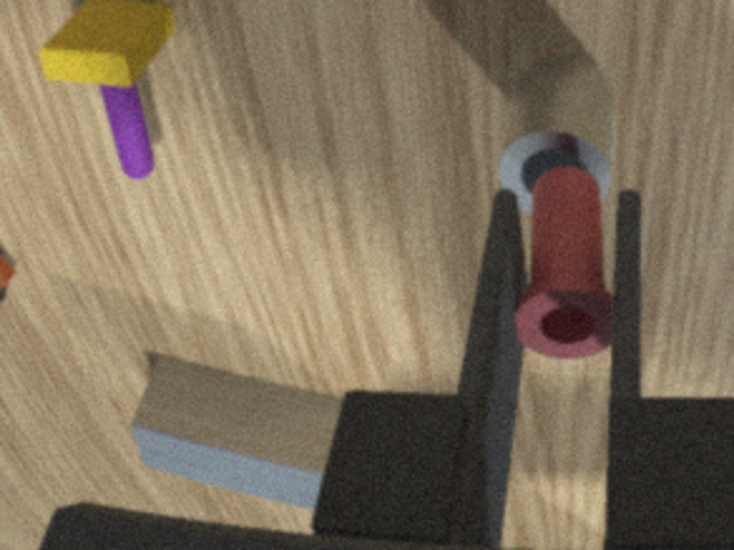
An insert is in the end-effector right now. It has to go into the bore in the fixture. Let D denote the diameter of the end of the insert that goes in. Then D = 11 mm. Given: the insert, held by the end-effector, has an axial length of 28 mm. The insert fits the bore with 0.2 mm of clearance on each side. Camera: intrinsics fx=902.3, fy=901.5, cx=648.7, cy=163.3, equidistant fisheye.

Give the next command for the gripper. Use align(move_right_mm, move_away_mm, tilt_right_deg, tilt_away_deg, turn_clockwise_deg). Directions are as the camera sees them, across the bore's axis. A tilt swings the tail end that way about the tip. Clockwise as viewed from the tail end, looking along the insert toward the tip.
align(-2.3, 0.3, -4, 0, 0)
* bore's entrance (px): (554, 176)
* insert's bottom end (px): (566, 193)
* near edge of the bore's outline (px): (557, 149)
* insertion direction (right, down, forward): [0.00, -0.62, 0.79]
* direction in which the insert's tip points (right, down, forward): [-0.07, -0.63, 0.78]
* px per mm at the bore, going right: 6.1
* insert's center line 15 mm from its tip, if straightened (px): (559, 258)
